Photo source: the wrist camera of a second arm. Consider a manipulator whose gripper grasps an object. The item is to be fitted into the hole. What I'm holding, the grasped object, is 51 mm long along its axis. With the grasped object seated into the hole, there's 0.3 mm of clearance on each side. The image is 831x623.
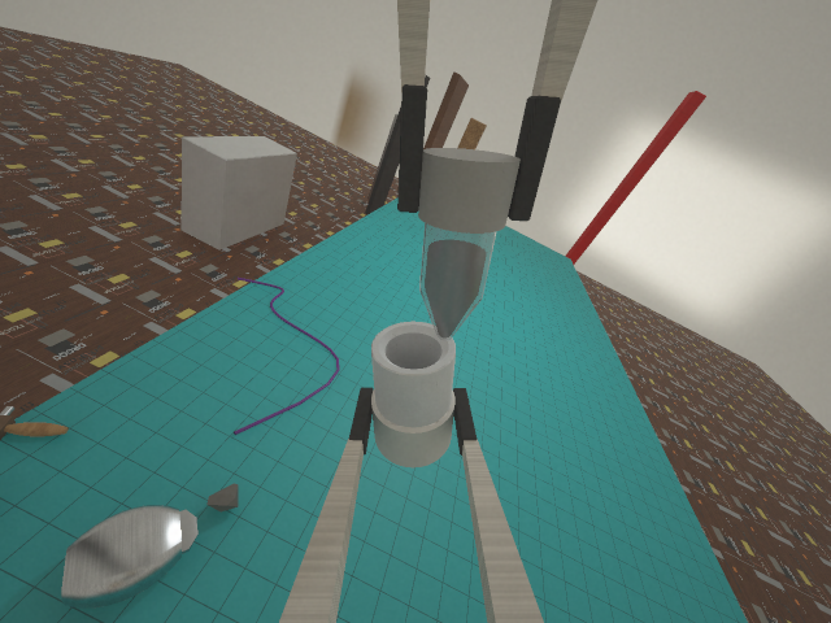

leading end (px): (444, 336)
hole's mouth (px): (413, 344)
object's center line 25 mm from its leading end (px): (455, 261)
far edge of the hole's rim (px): (415, 328)
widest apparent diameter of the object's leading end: 15 px
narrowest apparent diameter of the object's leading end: 9 px
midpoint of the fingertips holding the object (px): (462, 212)
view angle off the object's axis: 53.5°
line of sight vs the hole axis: 51.2°
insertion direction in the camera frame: [-0.01, 0.84, 0.54]
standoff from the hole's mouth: 5.1 mm
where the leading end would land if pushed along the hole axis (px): (443, 349)
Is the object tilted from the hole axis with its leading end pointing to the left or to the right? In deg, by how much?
3.5° left
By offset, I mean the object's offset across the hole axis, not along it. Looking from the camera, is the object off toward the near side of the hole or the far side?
Near side
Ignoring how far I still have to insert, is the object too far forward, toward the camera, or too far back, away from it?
It's too far forward.
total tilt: 3.5°
